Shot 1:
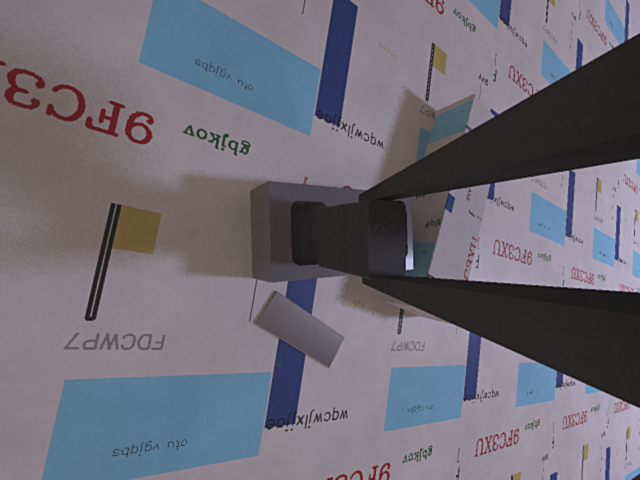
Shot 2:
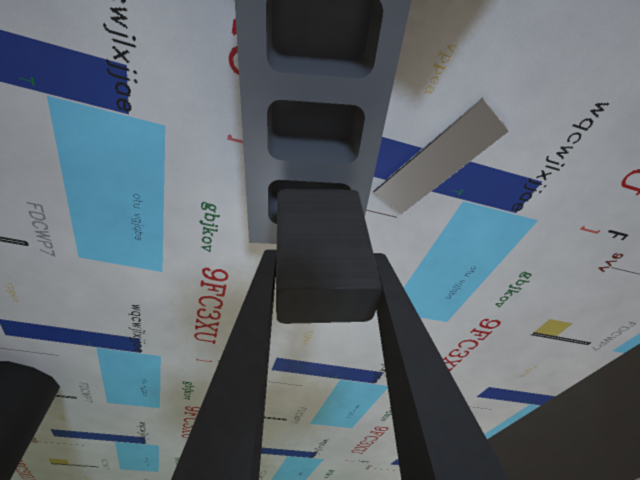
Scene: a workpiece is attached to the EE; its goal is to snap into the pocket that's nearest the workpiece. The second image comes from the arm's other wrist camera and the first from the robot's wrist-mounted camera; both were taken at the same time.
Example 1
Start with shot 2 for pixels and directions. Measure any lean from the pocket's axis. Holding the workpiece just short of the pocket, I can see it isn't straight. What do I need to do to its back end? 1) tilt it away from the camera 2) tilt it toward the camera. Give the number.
2
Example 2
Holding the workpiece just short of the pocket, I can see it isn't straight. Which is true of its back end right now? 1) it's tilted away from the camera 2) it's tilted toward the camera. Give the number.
1
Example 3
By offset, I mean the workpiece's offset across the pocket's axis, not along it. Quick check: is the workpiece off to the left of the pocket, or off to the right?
It's off to the right.
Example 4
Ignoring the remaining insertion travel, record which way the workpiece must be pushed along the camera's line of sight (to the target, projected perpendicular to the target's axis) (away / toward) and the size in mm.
Away, 7.4 mm
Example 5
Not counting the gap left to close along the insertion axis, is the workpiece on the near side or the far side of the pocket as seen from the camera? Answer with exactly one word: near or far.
near
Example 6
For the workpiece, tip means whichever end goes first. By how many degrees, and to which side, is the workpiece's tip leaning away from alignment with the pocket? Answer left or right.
3 degrees, left
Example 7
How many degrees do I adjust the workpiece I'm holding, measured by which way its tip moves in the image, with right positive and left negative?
3°
